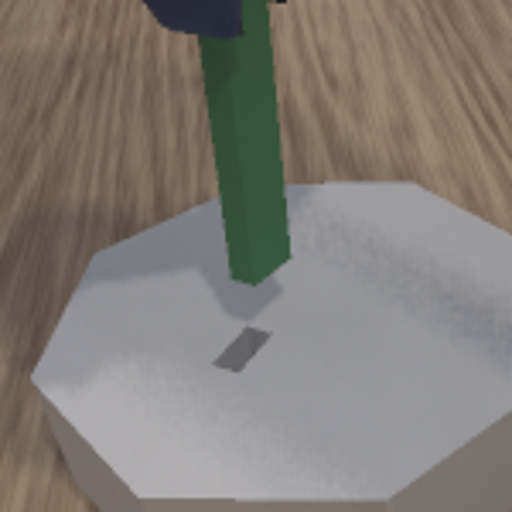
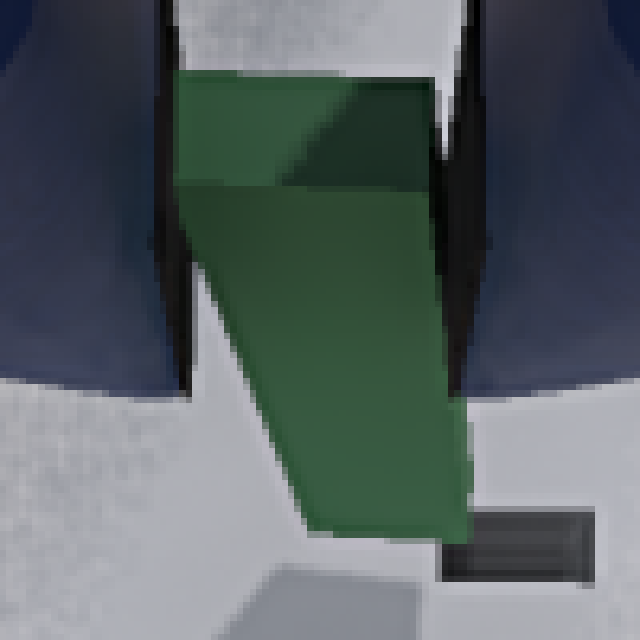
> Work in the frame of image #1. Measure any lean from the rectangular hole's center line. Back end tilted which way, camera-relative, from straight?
Away from the camera.
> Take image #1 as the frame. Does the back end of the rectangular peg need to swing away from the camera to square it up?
No
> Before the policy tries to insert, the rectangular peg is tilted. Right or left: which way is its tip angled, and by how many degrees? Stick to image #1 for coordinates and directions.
Left, 3 degrees
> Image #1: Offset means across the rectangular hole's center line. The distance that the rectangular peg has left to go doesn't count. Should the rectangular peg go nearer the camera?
Yes
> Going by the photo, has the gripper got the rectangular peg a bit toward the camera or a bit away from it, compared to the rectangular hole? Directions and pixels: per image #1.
A bit away from the camera, 9.2 mm.
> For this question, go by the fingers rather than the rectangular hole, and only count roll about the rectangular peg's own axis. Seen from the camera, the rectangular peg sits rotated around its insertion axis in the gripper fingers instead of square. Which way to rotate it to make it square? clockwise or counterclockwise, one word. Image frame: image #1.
counterclockwise
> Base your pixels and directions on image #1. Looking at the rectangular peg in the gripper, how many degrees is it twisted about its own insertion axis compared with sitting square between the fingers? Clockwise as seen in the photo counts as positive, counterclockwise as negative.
5°
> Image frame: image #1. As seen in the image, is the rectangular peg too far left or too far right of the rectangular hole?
Too far right
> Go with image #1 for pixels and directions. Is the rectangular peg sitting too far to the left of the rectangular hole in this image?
No
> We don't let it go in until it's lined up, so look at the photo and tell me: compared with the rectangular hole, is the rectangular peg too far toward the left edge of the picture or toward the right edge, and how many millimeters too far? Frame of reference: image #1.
Toward the right edge, 7.4 mm
